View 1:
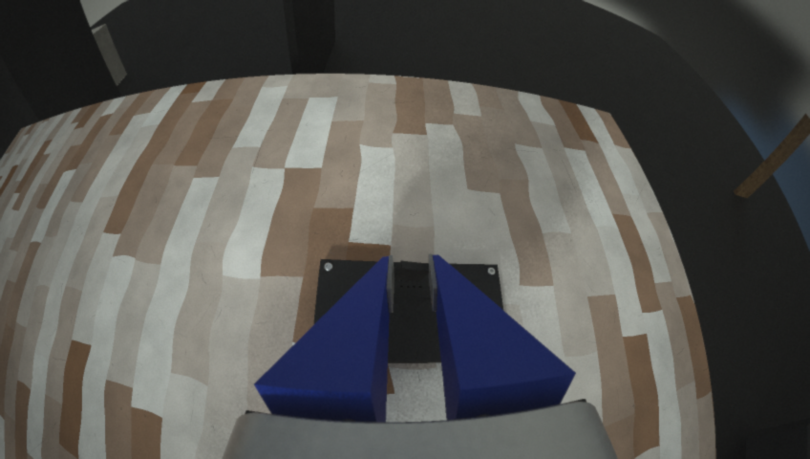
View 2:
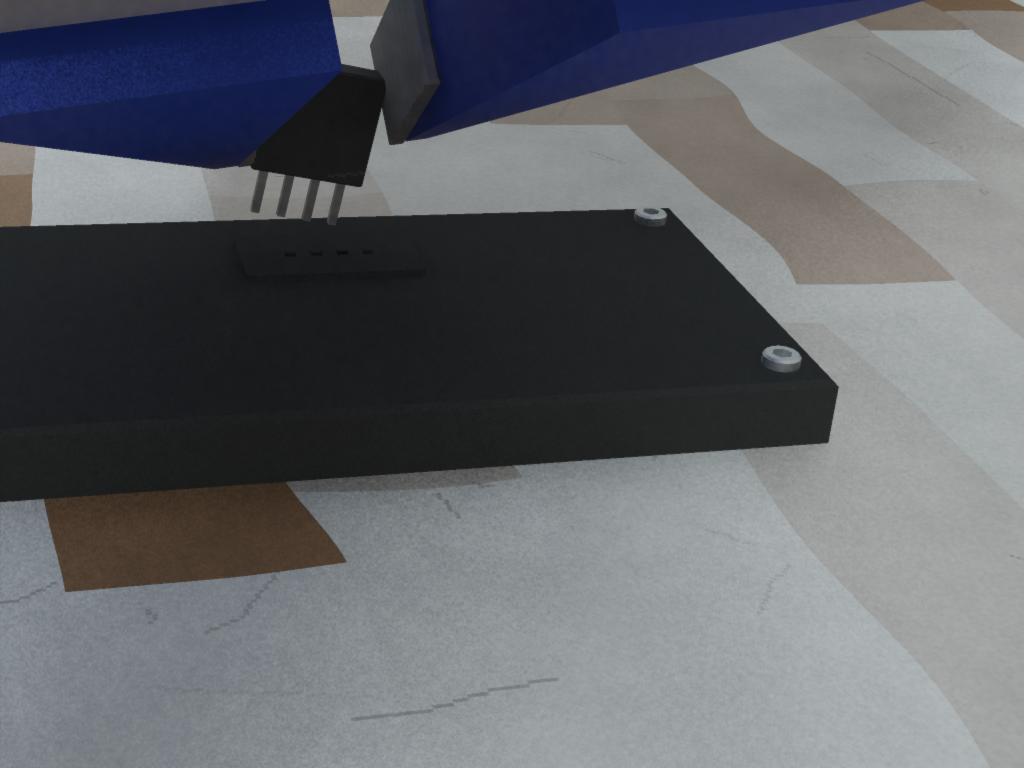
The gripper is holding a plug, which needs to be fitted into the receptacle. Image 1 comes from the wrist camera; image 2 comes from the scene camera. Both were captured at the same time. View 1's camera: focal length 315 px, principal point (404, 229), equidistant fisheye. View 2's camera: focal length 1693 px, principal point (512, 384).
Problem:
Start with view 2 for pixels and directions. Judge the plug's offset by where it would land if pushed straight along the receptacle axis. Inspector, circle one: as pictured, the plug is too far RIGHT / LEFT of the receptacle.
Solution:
Left

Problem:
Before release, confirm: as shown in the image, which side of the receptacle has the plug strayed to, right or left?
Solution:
Left

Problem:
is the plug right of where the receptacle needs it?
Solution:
no

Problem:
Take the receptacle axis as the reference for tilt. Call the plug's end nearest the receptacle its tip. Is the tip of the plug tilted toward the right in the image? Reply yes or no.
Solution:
no

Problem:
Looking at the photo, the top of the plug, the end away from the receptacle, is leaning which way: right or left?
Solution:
right

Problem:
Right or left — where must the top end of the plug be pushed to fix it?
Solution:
It must be pushed to the left.

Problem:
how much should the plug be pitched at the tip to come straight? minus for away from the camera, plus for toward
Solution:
-2.4°
